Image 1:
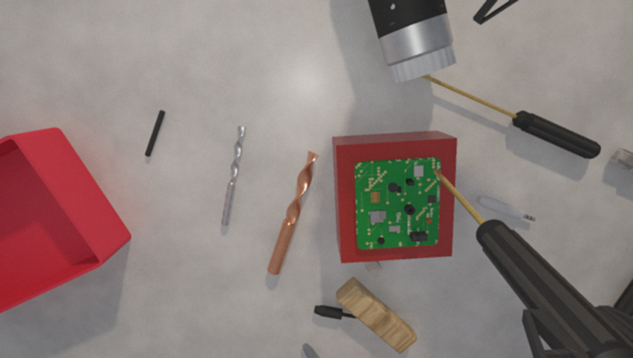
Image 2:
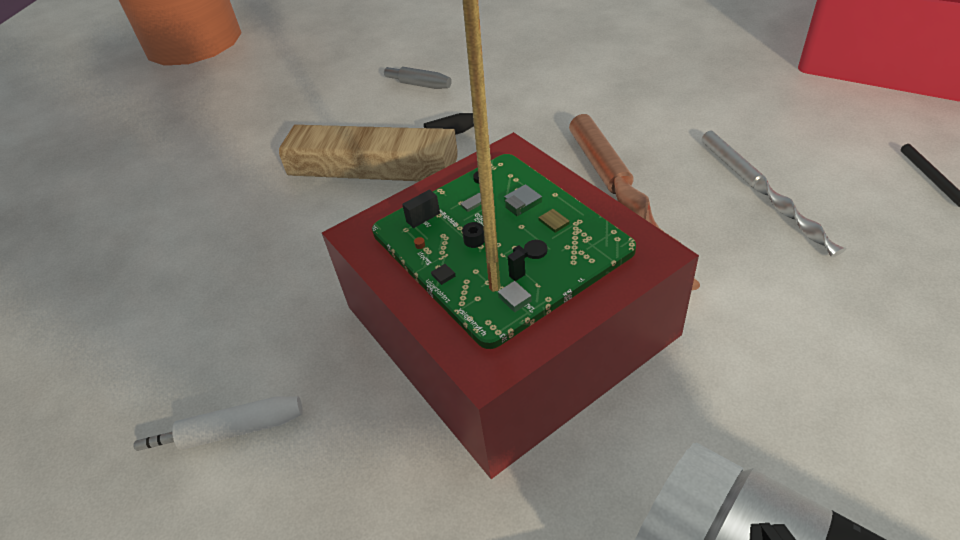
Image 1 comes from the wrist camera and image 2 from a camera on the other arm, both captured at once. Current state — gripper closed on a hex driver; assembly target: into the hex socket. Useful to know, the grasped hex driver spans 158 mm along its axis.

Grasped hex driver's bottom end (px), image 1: [435, 170]
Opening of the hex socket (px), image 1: [410, 210]
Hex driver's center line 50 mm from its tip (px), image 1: [462, 200]
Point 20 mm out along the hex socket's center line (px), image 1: [419, 221]
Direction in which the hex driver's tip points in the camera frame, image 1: [0.04, -0.32, 0.95]
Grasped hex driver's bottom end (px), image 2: [494, 288]
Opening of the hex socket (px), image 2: [473, 229]
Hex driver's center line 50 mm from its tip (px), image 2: [480, 119]
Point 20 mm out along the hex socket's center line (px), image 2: [466, 178]
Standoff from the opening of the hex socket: 8.1 mm
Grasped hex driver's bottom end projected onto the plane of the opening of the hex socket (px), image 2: [497, 307]
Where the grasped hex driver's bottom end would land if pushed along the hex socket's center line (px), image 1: [431, 167]
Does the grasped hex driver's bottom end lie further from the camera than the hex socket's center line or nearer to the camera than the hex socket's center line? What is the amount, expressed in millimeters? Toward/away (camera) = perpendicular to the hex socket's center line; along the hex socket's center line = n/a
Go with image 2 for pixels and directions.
Nearer, 33.0 mm
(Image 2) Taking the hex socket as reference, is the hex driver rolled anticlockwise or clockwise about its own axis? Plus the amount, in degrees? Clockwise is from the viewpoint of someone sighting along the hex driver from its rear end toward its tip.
Can't tell exactly from this view: probably between 9° clockwise and 26° anticlockwise. I'd look again from closer, or from another side.
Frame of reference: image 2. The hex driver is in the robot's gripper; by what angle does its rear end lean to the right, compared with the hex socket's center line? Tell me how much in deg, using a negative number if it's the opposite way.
1
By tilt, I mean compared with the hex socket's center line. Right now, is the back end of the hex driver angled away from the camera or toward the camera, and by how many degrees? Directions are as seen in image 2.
Away from the camera, 5 degrees
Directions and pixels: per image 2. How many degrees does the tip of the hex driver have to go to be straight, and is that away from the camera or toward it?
5°, away from the camera
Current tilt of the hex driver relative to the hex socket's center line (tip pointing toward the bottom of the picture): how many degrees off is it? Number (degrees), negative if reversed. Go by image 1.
-4
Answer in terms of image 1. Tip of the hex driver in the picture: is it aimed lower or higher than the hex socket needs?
higher
